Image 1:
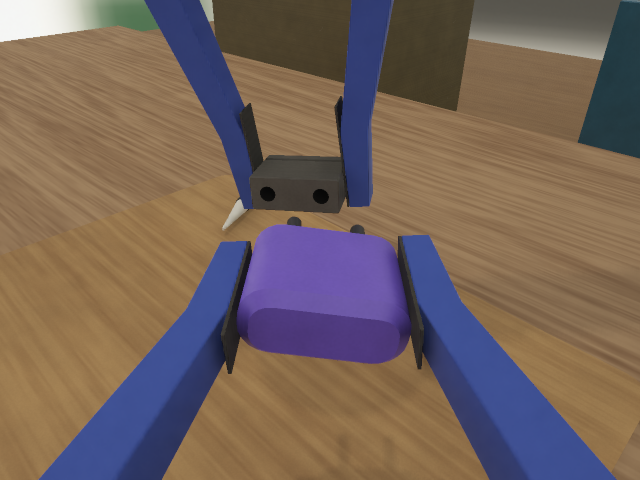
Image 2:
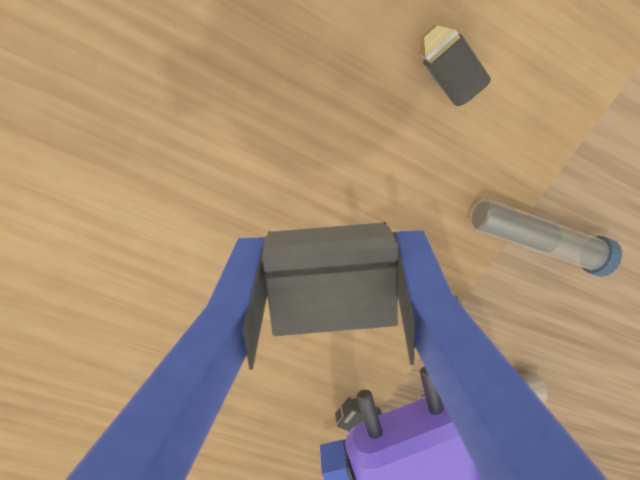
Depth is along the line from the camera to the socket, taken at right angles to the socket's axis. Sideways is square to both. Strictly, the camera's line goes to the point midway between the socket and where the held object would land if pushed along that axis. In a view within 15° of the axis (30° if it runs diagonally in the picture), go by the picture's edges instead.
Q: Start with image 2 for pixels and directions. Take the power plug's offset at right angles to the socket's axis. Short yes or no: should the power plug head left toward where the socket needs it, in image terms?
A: Yes

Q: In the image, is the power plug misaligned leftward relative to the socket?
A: No

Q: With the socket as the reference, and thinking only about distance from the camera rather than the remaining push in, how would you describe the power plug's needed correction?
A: Closer to the camera

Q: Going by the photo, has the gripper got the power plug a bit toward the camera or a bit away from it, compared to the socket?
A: A bit away from the camera, 1.2 mm.

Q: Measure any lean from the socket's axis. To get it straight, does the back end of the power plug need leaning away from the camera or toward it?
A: Toward the camera

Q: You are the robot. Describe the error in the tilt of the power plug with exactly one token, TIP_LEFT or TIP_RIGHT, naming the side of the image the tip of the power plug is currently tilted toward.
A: TIP_LEFT

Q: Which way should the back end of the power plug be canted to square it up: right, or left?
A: It should be canted left.
